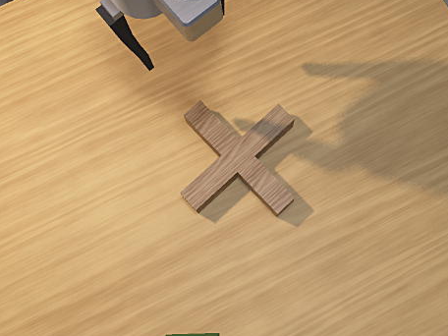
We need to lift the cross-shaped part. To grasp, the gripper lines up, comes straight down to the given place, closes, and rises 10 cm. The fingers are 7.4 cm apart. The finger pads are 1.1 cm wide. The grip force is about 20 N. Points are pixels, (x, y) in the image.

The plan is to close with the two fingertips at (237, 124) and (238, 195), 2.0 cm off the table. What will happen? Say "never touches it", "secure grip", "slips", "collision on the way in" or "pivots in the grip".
secure grip
